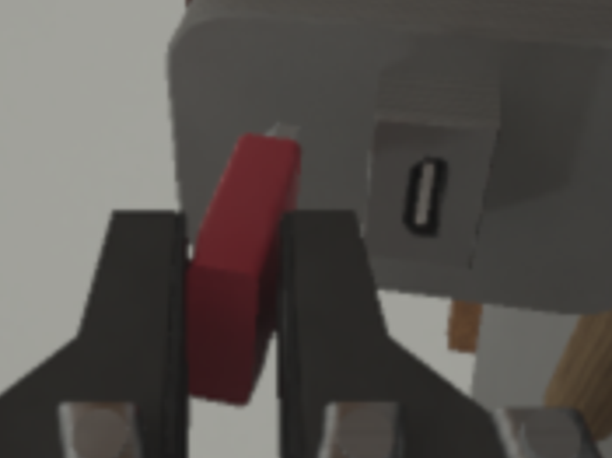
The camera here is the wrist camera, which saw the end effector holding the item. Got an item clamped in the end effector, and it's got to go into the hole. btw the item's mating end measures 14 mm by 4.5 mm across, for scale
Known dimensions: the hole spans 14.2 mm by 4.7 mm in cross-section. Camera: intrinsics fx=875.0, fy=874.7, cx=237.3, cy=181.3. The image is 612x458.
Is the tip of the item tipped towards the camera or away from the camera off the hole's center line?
Away

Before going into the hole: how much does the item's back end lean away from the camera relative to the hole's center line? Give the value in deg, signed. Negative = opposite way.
-8.8

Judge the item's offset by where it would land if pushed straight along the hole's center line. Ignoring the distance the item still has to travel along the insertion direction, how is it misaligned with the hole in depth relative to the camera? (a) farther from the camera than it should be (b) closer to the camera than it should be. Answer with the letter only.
b

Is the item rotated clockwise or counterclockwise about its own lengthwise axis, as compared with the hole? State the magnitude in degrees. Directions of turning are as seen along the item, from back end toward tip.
Clockwise, 1.8 degrees

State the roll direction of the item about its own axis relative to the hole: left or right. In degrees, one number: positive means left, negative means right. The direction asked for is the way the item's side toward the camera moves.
-1.8
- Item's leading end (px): [278, 168]
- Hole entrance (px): [424, 198]
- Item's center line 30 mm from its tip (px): [231, 305]
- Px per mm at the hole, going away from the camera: 5.4
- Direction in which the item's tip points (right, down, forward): [0.21, -0.51, 0.84]
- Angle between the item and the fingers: 24.1 degrees
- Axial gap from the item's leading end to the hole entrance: 4.3 mm
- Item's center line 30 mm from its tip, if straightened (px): [233, 336]
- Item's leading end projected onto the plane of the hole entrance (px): [283, 149]
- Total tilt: 8.9 degrees
